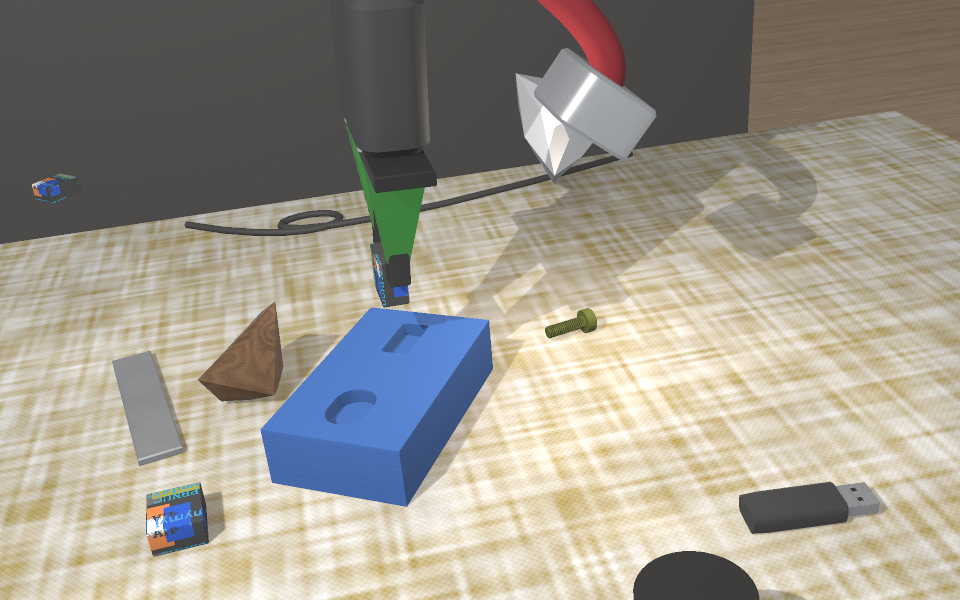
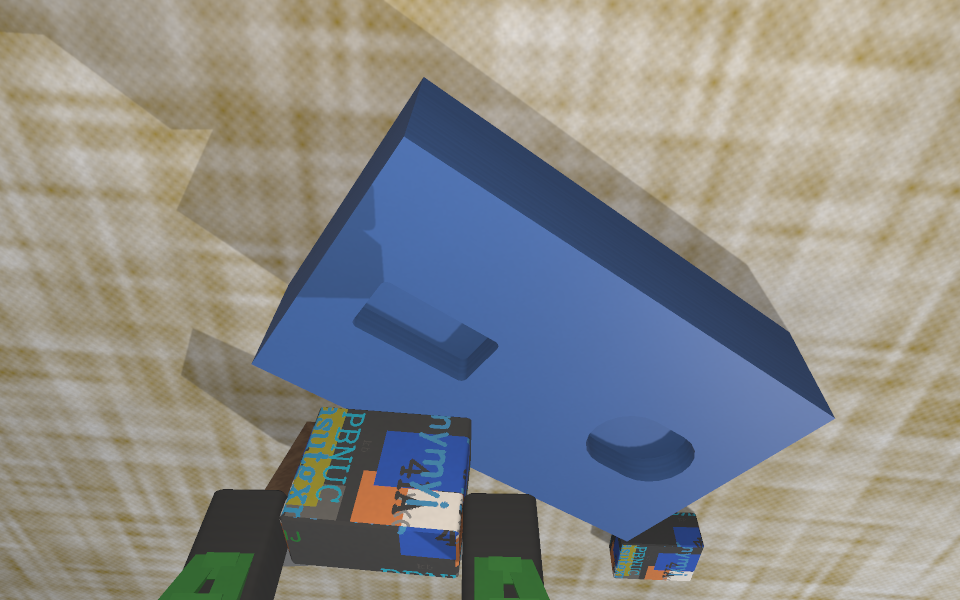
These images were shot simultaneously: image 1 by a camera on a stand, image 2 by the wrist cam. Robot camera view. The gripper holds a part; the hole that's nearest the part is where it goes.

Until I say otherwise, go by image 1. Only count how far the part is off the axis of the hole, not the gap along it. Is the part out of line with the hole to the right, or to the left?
left
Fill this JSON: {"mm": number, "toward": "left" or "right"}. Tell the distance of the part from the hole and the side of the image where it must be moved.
{"mm": 3.3, "toward": "right"}
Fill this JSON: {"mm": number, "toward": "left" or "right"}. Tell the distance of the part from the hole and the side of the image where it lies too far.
{"mm": 3.3, "toward": "left"}
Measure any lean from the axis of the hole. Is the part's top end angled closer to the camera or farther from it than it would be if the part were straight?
It's angled farther from the camera.
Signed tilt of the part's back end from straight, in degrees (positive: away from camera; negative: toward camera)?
+2°
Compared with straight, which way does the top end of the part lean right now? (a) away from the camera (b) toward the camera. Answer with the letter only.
a
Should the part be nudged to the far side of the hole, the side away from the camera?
No
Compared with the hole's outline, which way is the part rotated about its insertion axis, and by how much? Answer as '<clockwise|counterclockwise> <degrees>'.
counterclockwise 34
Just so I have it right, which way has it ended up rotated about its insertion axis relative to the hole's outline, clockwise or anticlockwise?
Anticlockwise
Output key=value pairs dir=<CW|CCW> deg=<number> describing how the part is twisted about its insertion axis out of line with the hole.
dir=CCW deg=34
